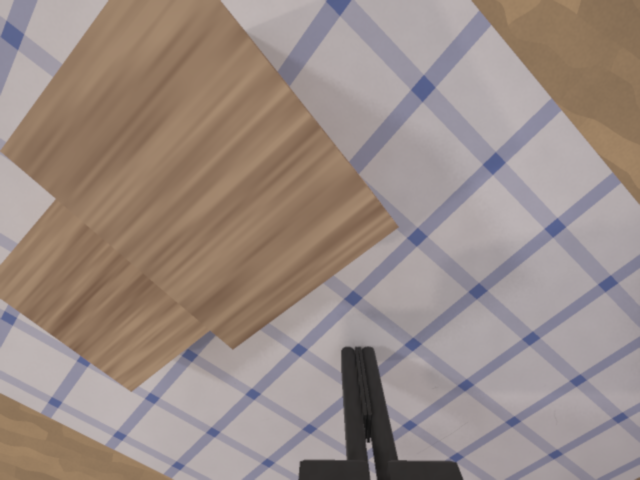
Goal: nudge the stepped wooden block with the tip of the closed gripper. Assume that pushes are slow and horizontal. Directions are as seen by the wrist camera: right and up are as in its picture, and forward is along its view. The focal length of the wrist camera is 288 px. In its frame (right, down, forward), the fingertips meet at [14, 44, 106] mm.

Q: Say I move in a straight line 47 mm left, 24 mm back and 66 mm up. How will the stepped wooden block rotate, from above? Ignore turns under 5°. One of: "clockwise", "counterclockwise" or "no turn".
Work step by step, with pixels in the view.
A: The push goes from [357, 358] to [204, 162].
In the view, it goes mostly up.
The center of mass is at [193, 219]. Projected to the push's height, it's at [210, 208].
The push's line passes right of the center of mass.
Pushing up, right of the center of mass, turns it counterclockwise.
Answer: counterclockwise
